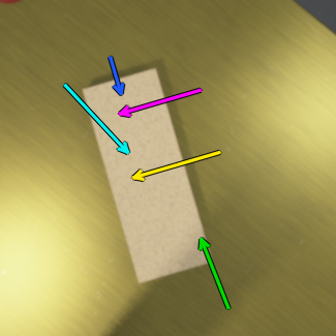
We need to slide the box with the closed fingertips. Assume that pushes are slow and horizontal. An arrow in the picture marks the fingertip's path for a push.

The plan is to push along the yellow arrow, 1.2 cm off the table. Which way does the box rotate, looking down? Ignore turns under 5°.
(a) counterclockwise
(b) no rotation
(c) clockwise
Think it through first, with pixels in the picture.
The push goes from (219, 152) to (133, 177).
In the picture, it goes mostly left.
The center of mass is at (147, 173).
The push's line passes through the center of mass.
Pushing left, through the center of mass, slides it with almost no turn.
Answer: b
